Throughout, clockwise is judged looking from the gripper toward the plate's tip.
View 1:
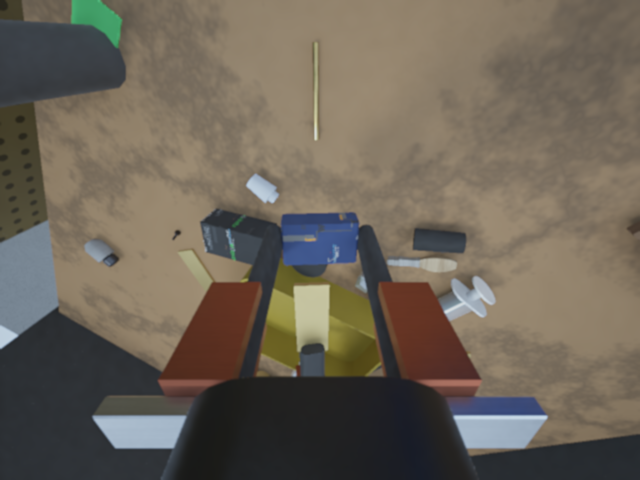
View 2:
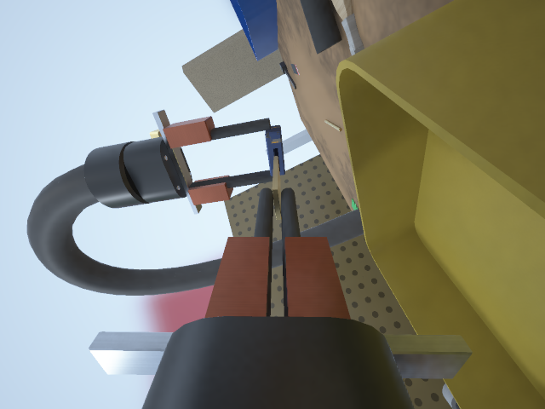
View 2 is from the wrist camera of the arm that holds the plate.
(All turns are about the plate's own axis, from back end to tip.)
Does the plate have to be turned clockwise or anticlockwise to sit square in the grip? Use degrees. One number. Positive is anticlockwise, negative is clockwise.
-6.3
